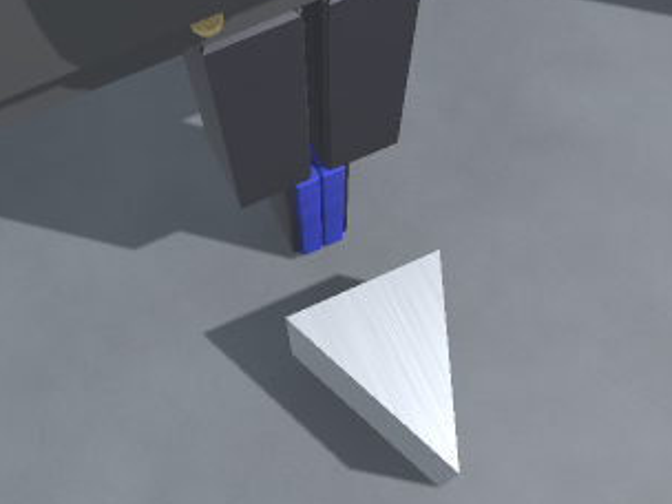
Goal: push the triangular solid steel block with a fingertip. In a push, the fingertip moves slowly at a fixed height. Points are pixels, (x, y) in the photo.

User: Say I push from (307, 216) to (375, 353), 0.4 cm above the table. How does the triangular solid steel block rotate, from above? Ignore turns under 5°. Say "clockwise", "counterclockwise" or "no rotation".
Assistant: no rotation
